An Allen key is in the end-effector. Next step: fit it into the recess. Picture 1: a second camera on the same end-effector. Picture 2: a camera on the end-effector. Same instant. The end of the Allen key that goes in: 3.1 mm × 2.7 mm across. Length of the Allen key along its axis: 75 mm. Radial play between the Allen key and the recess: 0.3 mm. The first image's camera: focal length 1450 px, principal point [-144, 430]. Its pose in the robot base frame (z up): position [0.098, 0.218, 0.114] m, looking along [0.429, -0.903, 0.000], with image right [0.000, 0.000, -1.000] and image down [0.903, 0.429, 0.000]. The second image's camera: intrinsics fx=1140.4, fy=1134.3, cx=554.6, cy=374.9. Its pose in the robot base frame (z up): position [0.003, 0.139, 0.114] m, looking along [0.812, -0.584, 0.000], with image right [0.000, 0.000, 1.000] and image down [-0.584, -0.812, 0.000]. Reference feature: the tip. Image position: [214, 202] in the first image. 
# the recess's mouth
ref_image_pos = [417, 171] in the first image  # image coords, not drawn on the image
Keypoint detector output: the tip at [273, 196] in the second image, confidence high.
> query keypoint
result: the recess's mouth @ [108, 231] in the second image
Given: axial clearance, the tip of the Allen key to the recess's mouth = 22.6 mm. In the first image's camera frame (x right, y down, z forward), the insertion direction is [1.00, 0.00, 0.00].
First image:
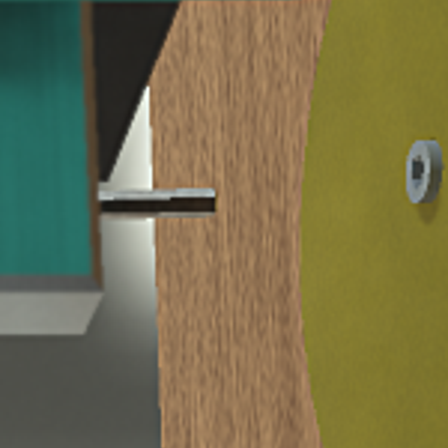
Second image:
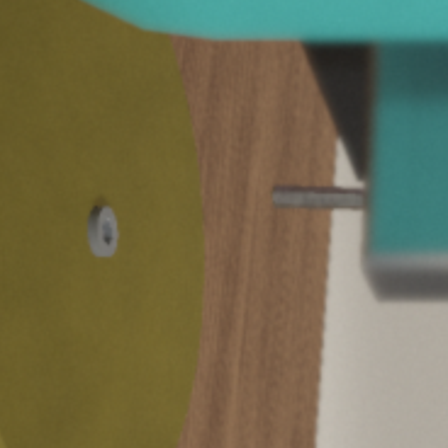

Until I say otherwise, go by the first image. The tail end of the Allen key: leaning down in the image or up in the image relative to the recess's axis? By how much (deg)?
down, 1.5°

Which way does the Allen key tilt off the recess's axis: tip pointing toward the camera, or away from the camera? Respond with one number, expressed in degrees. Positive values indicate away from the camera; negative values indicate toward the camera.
-3.7

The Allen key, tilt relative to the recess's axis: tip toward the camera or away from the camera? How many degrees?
toward, 3.7°

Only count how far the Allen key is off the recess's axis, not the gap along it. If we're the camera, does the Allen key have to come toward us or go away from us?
away from us

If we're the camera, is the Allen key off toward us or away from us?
toward us

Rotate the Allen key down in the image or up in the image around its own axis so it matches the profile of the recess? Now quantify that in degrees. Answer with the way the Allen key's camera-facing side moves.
Hard to tell from this view: somewhere between 10.0° up and 23.0° down. A closer look or another angle would help.
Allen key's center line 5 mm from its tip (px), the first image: [167, 203]
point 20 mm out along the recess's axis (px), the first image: [232, 171]
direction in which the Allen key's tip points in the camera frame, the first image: [1.00, -0.02, -0.07]
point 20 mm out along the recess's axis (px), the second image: [255, 231]
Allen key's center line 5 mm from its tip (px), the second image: [311, 197]
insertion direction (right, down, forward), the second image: [-1.00, 0.00, 0.00]
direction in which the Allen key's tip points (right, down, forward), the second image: [-1.00, -0.02, -0.07]
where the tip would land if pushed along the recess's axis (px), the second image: [106, 196]
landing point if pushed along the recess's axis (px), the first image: [427, 202]

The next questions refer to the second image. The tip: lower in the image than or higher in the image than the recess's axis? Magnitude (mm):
higher, 4.7 mm

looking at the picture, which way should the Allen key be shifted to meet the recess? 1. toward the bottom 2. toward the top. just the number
1

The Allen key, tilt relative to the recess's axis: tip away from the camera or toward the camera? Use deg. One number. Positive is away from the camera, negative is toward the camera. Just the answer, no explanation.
-3.6
